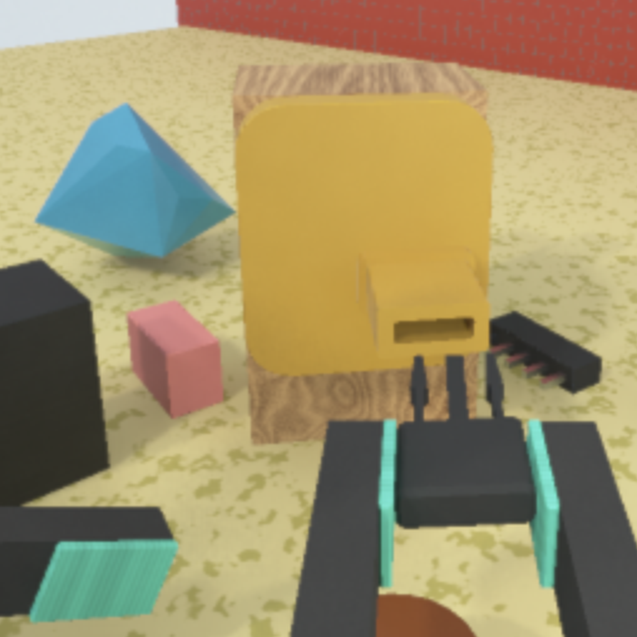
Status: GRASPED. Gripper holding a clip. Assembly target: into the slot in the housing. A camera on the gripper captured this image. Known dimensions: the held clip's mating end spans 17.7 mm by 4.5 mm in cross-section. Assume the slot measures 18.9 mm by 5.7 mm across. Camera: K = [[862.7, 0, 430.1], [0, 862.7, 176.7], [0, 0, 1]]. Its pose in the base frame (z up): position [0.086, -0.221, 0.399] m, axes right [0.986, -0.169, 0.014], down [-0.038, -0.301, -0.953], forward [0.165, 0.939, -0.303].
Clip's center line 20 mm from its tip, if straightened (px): [476, 420]

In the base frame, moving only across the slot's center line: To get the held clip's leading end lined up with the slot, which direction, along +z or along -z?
-z

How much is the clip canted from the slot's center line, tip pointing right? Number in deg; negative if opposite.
8

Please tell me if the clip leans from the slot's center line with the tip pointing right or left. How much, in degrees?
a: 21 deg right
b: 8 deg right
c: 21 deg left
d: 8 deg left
b

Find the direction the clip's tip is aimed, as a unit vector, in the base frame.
[0.16, 0.99, 0.00]
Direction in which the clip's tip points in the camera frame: [-0.01, -0.30, 0.95]

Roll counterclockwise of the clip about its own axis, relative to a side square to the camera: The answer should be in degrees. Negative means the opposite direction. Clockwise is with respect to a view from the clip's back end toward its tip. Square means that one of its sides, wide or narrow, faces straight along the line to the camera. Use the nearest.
-2
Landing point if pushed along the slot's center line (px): [433, 309]

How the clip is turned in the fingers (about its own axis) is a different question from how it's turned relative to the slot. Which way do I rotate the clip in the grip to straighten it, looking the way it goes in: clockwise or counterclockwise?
clockwise

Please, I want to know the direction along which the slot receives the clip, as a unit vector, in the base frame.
[0.00, 1.00, 0.00]
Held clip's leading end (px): [454, 363]

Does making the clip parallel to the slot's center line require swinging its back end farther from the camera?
Yes

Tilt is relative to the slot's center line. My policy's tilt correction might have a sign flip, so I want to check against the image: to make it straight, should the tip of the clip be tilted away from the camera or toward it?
The tip should be tilted toward the camera.
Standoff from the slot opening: 24 mm
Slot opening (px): [434, 330]

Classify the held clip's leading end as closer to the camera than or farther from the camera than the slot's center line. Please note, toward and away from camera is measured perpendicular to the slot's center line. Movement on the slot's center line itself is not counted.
Closer

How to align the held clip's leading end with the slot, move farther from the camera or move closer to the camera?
Farther
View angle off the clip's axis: 30 deg
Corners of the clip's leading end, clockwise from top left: [414, 355], [494, 352], [494, 371], [415, 375]
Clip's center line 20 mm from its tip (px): [458, 420]
